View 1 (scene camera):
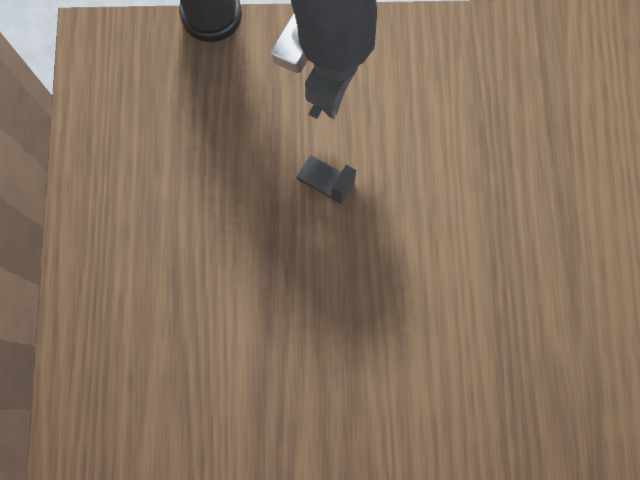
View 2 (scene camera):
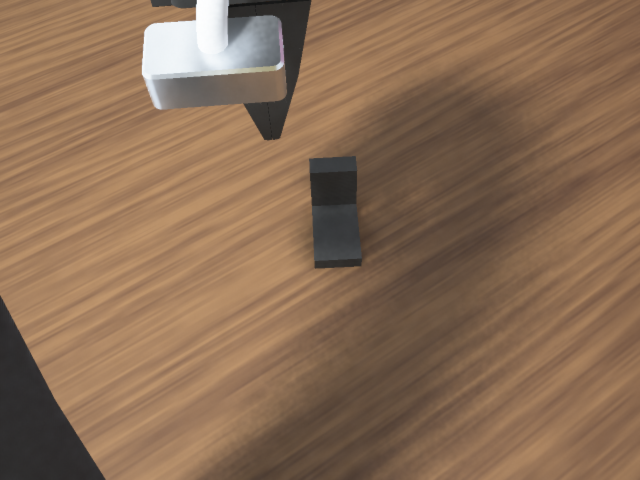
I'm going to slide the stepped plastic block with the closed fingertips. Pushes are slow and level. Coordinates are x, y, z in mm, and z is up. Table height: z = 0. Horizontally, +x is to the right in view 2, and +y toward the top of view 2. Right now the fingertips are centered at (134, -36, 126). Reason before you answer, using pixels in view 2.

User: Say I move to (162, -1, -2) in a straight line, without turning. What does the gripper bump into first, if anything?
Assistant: Path of the gripper's tip: (272, 137) to (320, 216)
Height above the table: 126 mm to -2 mm
After 116 mm, a finger hits the stepped plastic block at (331, 171).
Answer: The stepped plastic block
